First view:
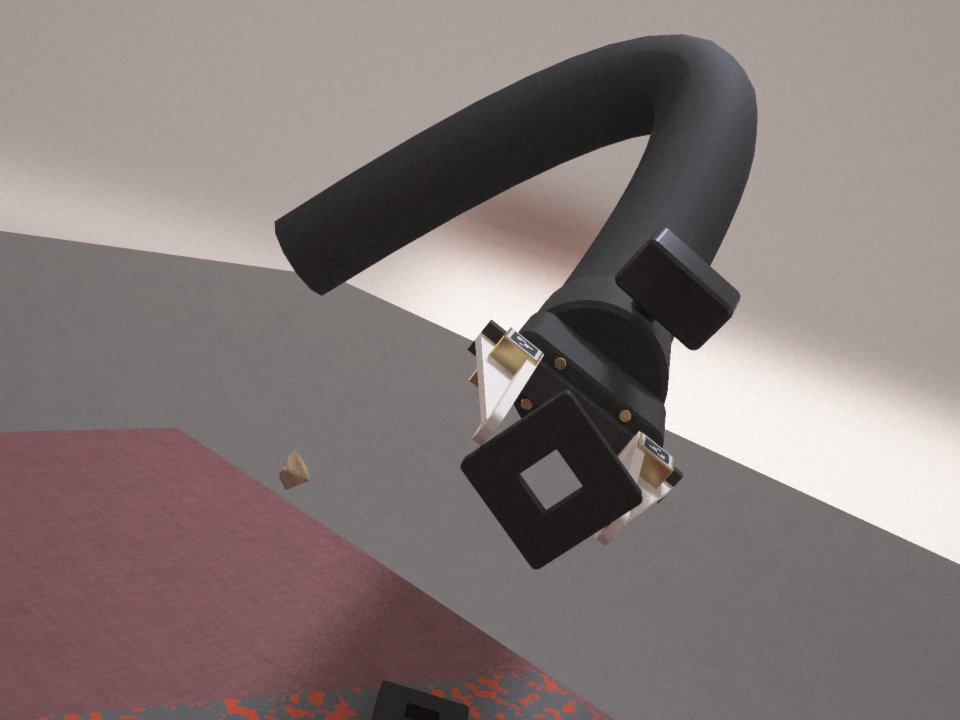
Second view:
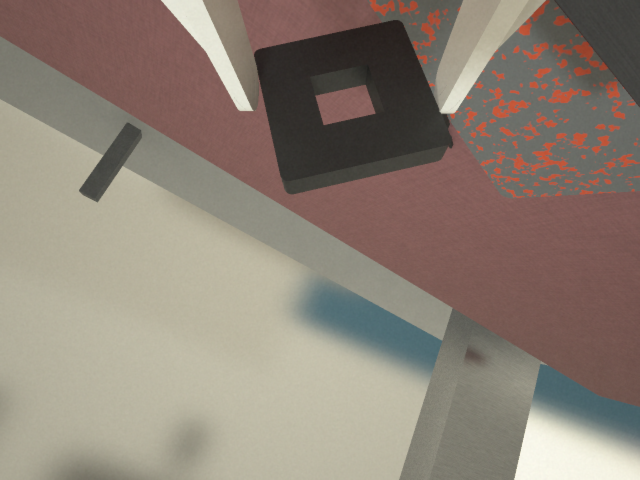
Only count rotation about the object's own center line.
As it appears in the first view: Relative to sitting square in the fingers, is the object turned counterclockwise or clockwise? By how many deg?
Clockwise, 16 degrees
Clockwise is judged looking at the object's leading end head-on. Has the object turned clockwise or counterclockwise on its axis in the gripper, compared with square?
Clockwise
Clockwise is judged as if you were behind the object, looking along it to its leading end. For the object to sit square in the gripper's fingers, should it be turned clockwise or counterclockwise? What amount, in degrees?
Clockwise, 16 degrees
